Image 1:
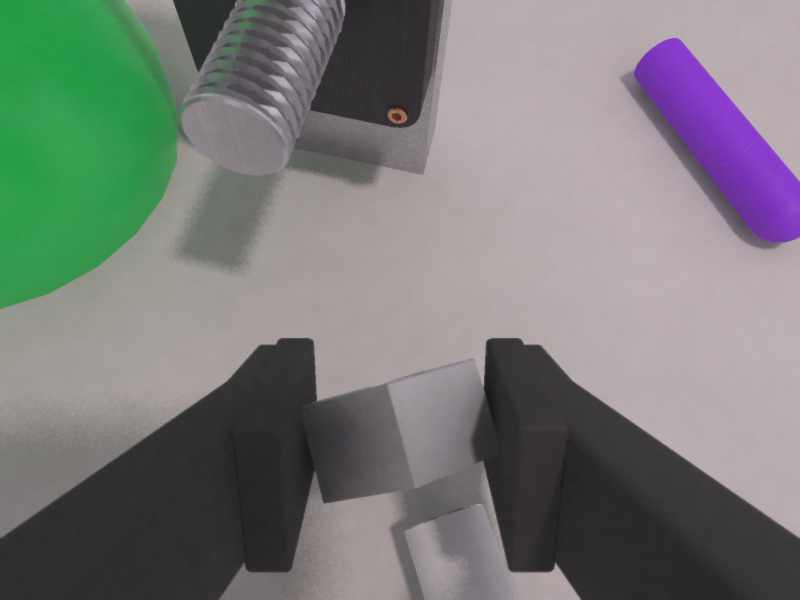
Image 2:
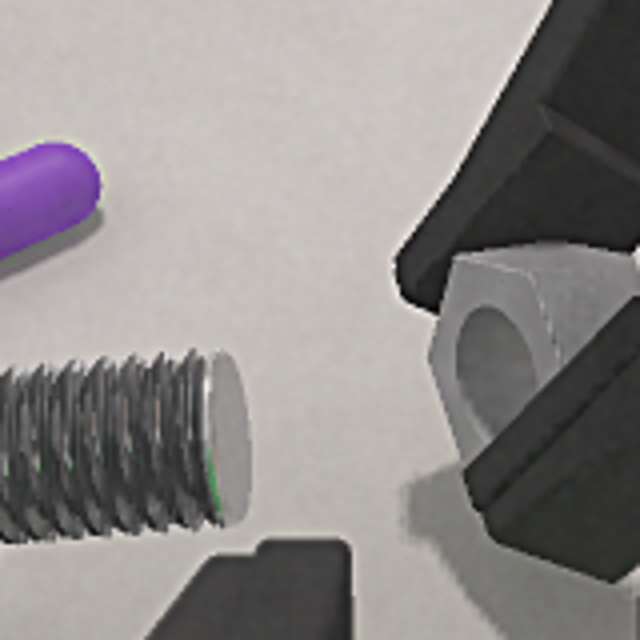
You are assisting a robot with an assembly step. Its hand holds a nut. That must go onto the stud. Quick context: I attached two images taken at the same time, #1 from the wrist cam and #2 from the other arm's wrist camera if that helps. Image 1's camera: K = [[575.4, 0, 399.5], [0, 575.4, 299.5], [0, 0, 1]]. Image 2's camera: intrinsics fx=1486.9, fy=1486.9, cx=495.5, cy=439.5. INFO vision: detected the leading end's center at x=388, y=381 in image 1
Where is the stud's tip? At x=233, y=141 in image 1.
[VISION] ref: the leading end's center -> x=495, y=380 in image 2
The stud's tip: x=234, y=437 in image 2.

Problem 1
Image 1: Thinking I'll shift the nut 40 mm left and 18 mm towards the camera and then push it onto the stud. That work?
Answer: No. Swing the nut's back end 32 degrees left and 12 degrees towards the camera, pivoting on its leading end. Then make that move, and slide it straight on.
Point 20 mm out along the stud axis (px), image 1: x=189, y=235
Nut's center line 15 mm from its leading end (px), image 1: x=408, y=458
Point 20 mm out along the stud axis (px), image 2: x=419, y=422
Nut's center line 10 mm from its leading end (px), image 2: x=555, y=367
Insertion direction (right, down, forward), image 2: [-1.00, 0.08, 0.03]
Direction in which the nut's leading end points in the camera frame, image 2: [-0.83, 0.20, -0.52]
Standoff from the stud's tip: 27 mm
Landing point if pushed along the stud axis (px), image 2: x=296, y=396
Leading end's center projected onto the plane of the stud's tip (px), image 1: x=417, y=261
